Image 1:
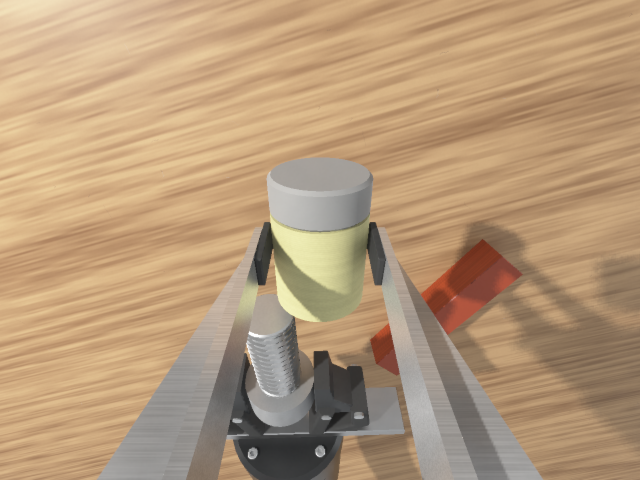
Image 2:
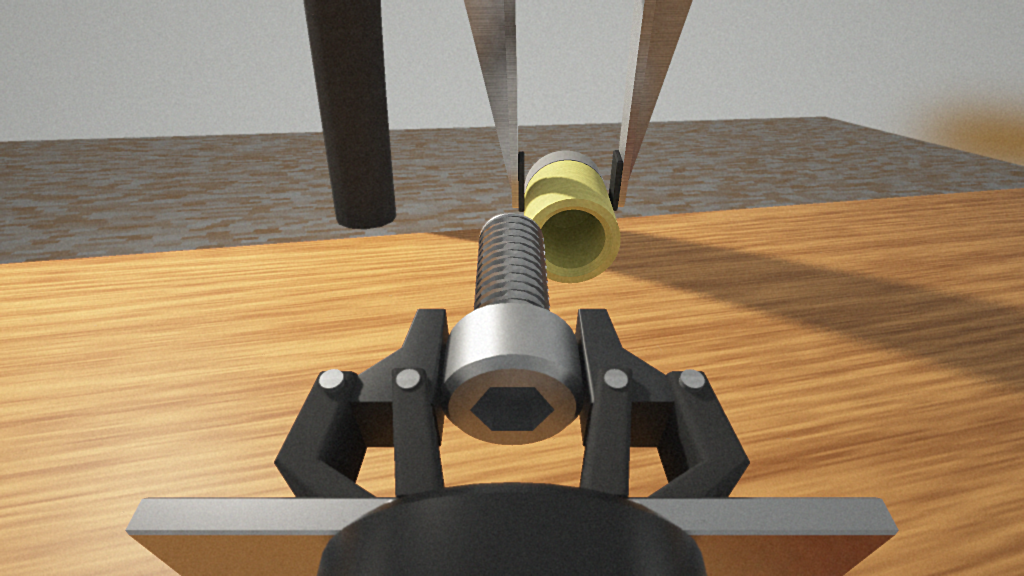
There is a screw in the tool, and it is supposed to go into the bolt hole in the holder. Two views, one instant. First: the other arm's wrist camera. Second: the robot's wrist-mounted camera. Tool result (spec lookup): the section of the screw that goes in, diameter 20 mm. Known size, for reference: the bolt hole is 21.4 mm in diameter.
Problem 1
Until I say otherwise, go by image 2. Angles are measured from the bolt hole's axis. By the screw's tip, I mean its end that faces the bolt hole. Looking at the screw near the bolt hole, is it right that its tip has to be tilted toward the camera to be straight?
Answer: No
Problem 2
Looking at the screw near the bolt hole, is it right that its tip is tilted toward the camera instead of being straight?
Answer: Yes
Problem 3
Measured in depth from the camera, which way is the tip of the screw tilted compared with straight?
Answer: Toward the camera
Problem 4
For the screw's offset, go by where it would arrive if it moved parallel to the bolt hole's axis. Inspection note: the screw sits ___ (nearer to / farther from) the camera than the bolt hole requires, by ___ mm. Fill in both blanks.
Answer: Nearer to, 6.2 mm
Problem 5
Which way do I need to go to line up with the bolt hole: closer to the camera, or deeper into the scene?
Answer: Deeper into the scene.
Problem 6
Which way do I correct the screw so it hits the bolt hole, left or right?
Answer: right
